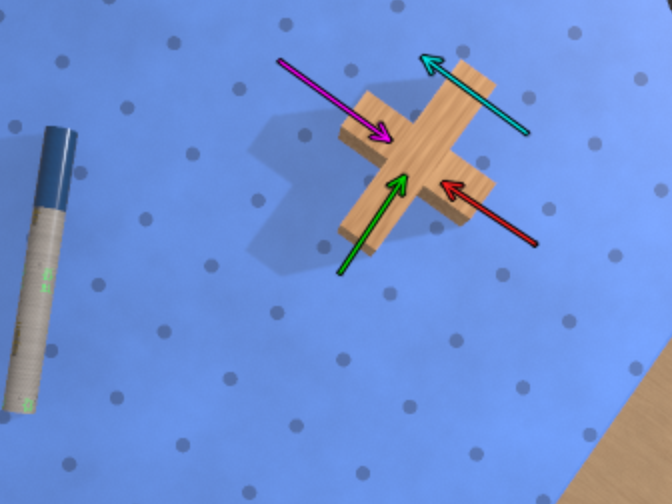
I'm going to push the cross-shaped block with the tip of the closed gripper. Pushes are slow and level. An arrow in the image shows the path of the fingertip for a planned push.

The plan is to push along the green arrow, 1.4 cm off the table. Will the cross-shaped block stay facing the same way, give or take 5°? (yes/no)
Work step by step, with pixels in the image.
The push goes from [340, 273] to [404, 176].
In the image, it goes mostly up.
The center of mass is at [414, 160].
The push's line passes through the center of mass.
Pushing up, through the center of mass, slides it with almost no turn.
Answer: yes
